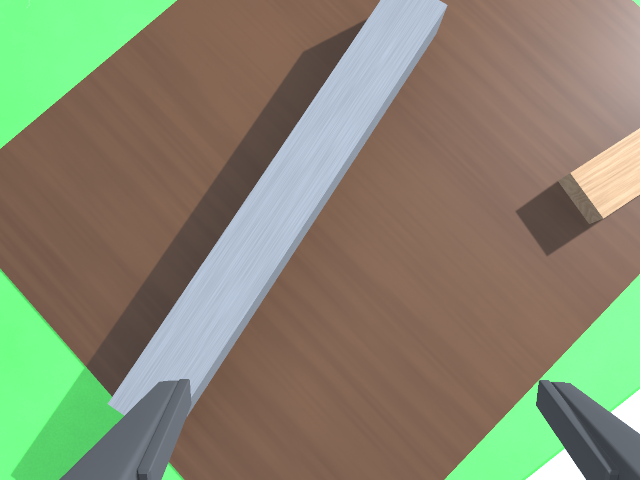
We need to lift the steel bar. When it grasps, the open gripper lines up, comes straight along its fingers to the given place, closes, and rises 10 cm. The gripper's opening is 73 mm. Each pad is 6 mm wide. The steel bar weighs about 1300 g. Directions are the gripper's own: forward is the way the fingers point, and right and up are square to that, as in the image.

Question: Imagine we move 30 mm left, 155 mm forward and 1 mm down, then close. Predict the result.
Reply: It swings in the fingers, since they grip too far from its center of mass.

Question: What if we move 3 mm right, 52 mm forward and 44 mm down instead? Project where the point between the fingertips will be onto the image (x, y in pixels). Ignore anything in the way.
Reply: (356, 429)

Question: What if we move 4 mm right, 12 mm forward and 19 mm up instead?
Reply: (382, 286)

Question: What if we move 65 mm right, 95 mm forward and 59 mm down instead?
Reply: (503, 398)
